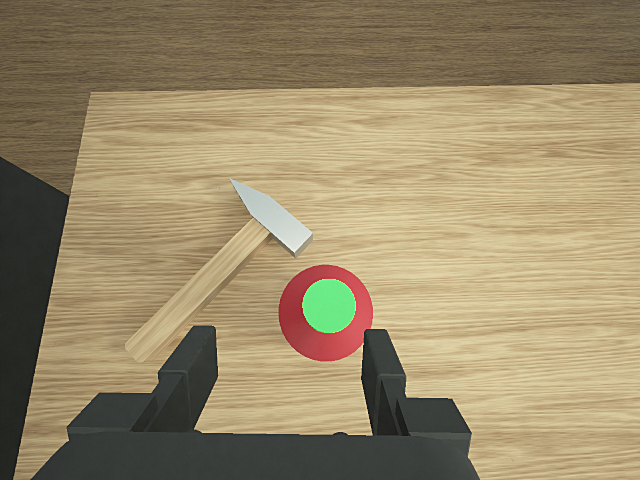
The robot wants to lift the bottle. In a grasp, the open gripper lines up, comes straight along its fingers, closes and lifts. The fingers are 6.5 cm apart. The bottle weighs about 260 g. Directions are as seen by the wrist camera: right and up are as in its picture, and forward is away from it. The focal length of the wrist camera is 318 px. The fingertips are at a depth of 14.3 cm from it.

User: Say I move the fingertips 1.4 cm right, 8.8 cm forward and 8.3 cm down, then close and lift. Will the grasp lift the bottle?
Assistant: No

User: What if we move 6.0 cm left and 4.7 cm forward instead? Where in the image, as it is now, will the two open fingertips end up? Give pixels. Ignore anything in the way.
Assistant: (141, 324) and (250, 326)

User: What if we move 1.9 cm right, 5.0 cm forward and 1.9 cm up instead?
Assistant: (275, 291) and (382, 294)

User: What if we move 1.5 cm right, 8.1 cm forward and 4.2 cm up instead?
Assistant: (276, 251) and (368, 253)

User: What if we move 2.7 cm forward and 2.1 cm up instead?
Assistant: (233, 295) and (355, 297)
